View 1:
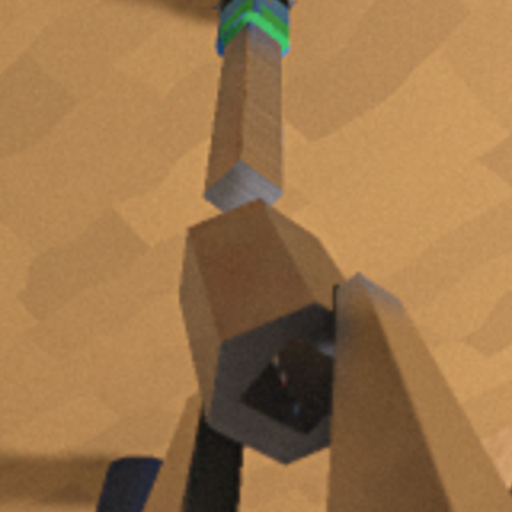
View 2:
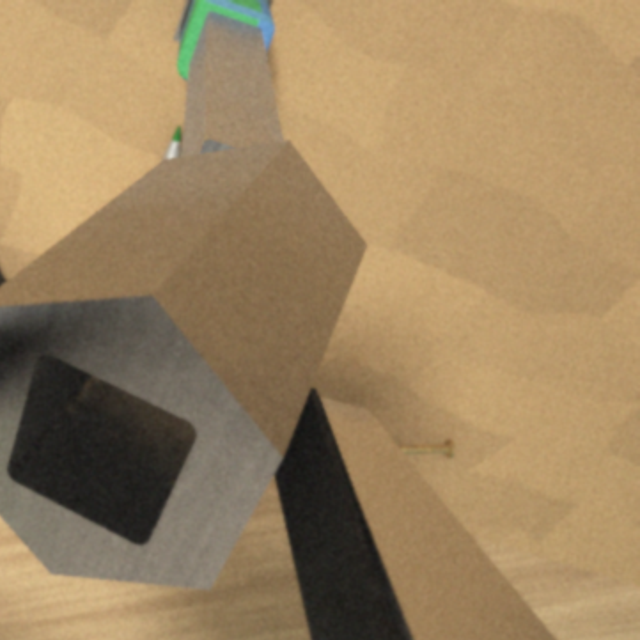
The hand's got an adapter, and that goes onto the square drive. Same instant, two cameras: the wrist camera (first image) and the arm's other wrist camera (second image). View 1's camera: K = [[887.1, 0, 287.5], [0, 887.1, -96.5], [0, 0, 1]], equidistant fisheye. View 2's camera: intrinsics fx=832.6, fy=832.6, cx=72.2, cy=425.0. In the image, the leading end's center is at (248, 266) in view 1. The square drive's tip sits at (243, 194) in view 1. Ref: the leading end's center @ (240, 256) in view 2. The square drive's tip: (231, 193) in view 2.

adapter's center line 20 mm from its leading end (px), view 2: (191, 322)

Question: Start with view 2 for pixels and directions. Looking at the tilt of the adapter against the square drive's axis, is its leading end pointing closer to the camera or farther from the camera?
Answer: farther
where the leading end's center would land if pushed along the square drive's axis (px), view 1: (251, 200)
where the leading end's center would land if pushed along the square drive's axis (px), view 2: (236, 179)
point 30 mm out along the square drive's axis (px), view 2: (235, 294)

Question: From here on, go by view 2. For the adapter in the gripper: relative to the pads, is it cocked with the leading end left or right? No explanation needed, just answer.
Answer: right
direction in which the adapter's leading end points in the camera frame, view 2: [0.40, -0.49, 0.77]
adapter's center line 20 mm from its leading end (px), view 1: (267, 312)
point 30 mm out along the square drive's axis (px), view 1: (237, 279)

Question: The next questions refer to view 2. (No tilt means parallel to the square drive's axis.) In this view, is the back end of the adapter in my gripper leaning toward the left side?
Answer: Yes

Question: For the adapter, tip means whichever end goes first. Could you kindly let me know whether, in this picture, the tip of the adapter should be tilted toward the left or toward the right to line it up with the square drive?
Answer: The tip should be tilted toward the left.

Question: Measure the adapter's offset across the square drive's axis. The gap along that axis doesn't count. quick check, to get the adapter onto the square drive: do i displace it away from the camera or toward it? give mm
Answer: away from the camera, 2 mm

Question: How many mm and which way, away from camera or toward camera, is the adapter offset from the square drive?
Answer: 2 mm toward the camera.

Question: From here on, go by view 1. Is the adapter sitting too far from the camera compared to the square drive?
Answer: Yes

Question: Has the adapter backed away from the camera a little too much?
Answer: Yes
